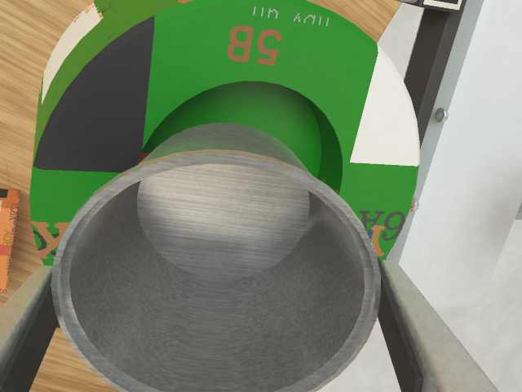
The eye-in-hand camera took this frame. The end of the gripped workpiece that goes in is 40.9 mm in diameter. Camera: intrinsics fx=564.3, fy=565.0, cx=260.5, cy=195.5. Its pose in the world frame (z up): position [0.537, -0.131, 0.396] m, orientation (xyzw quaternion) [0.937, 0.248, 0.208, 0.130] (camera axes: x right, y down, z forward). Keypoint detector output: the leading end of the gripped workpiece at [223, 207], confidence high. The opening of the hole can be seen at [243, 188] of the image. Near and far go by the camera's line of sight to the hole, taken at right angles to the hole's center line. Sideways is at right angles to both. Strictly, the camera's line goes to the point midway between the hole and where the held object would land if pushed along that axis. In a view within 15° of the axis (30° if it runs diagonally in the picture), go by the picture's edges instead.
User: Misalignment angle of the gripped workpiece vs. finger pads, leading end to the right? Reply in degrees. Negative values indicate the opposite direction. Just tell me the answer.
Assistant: 0
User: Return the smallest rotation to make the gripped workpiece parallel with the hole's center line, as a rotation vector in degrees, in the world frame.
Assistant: [-10, 13, 2]
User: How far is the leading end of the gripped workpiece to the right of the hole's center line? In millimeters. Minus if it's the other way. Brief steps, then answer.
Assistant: Leading end at [223, 207], hole at [243, 188]
Gap along the axis ≈ 8.2 mm
Pushed straight in, it lands at [215, 191]
Its miss has a component of 25.6 px to the left
Scale that way ≈ 4.15 px/mm
Offset = 25.6 / 4.15 = 6.2 mm
So: -6.2
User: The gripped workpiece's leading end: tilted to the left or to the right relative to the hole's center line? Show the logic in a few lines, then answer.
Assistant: Leading end at [223, 207]
30 mm back along its center line: [219, 289]
If it were straight, that would be at [265, 282]
The difference has a component of 42.8 px to the left
At about 5.53 px/mm, that's 42.8 / 5.53 = 7.7 mm
Its rear end leans asin(7.7 / 30) = 15° that way, so its leading end points to the right
So: right
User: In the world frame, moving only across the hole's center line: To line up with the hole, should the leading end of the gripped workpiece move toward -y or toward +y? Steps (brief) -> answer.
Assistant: Move to the right ≈ 6.2 mm, along [0.48, 0.87, 0.06]
Move further from the camera ≈ 3.2 mm, along [0.87, -0.48, -0.08]
y: 6.2 × 0.87 + 3.2 × -0.48 = 3.9 mm
So: +y
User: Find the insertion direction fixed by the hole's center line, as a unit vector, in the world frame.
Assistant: [-0.04, 0.09, -0.99]
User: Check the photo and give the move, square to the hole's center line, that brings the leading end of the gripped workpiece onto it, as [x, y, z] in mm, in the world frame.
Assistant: [5.8, 3.9, 0.1]
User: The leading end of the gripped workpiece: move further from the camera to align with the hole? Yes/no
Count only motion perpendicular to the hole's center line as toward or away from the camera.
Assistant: yes
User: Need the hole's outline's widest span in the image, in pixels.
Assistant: 218 px
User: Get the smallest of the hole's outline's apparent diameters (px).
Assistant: 188 px
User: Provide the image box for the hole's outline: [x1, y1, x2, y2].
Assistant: [132, 81, 341, 279]
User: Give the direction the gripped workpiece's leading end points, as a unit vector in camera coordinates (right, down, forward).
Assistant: [-0.03, -0.48, 0.88]
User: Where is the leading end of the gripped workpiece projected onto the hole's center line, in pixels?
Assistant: [253, 203]
